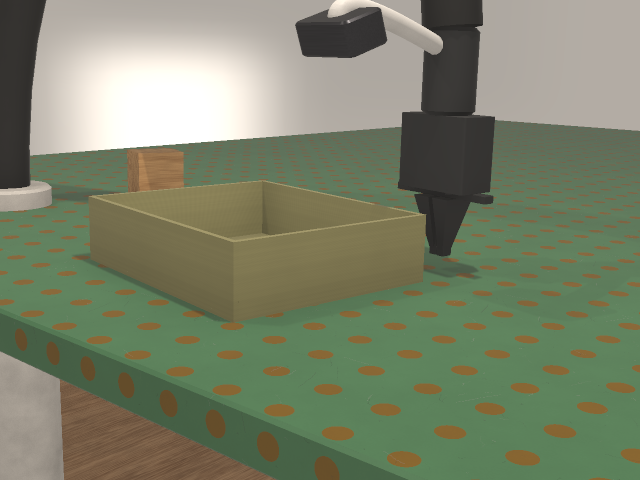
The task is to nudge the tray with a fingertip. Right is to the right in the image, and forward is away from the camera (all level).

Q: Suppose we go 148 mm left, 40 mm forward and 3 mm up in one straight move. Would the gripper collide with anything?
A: Yes.
